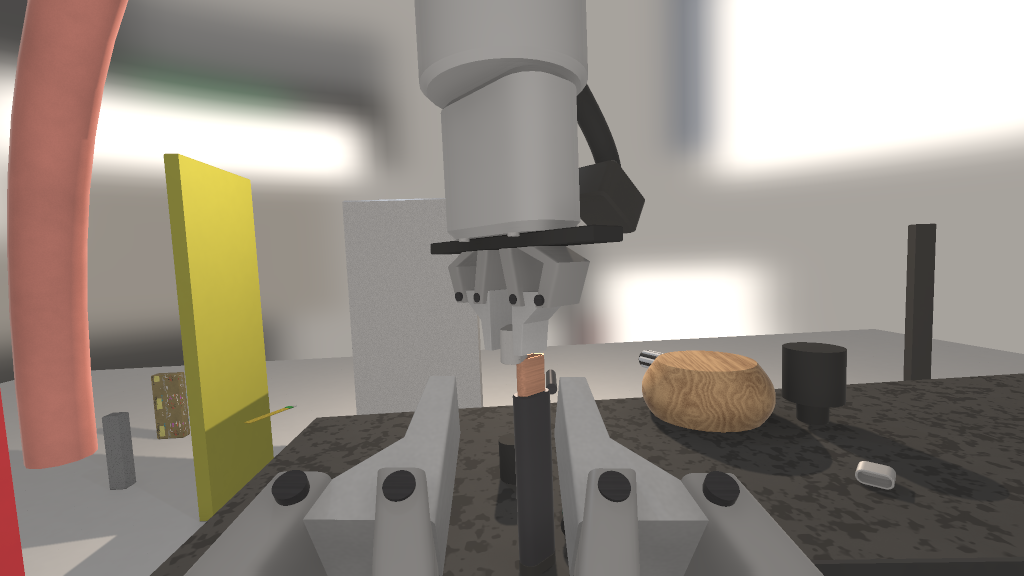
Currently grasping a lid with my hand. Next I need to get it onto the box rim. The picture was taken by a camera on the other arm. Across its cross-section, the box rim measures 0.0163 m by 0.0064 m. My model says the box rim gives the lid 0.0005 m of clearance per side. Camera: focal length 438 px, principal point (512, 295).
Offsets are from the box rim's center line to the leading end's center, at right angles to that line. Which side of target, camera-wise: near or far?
Near.

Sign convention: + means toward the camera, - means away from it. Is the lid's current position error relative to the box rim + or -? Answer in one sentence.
The error is +.

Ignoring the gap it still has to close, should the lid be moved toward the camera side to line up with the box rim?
No

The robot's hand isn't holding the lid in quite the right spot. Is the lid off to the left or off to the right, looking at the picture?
It's off to the left.

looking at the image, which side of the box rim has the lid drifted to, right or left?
left

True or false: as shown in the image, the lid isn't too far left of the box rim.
False
